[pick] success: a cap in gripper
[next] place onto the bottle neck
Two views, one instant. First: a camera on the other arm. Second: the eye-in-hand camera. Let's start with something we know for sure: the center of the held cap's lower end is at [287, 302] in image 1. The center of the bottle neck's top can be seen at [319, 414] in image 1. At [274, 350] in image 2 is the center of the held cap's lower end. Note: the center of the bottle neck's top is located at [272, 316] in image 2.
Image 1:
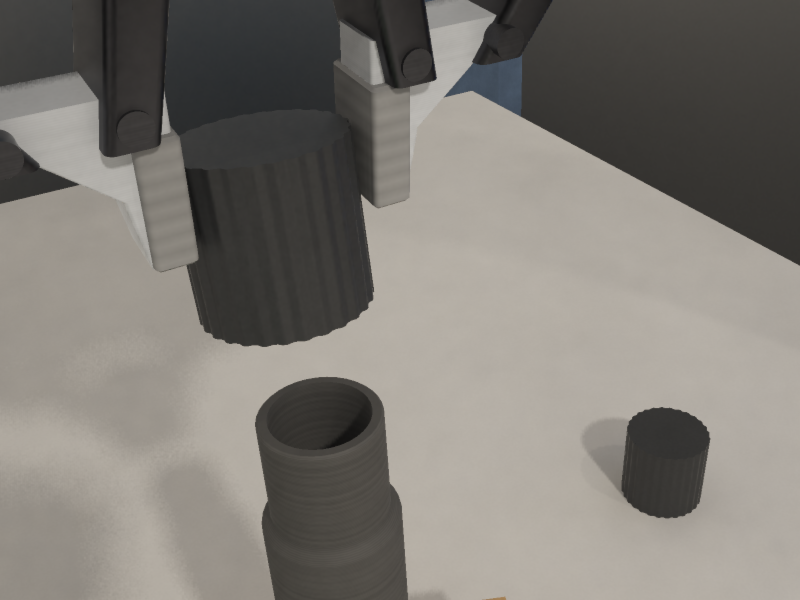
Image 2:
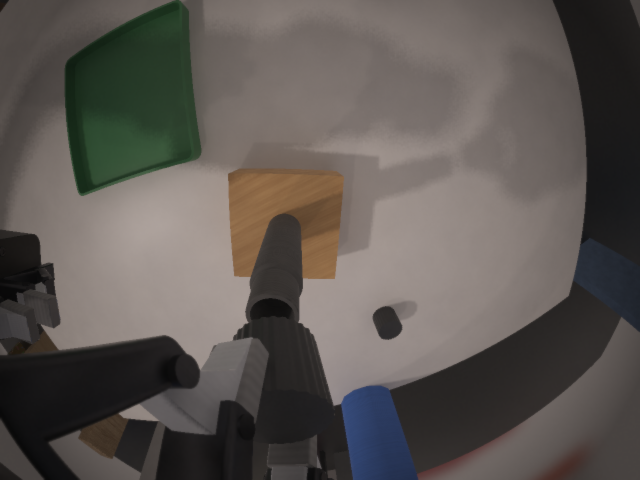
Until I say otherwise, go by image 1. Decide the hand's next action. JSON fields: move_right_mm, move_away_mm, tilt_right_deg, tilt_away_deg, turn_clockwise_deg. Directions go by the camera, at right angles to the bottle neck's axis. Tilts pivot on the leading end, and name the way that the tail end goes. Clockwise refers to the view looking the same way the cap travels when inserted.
{"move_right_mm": 2.7, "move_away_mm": -2.3, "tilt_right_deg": 3, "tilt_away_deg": -6, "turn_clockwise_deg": 0}
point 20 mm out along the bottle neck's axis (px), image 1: [306, 311]
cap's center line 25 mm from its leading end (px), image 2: [279, 417]
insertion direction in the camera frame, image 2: [-0.08, -0.37, 0.93]
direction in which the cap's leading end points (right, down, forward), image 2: [-0.18, -0.32, 0.93]
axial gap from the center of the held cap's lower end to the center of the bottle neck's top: 20.5 mm
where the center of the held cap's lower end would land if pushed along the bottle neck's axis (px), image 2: [277, 310]
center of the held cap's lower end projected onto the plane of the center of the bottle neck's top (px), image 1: [301, 408]

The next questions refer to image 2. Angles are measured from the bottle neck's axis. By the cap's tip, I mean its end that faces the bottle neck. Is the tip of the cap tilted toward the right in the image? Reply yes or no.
no

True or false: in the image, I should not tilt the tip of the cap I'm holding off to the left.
True
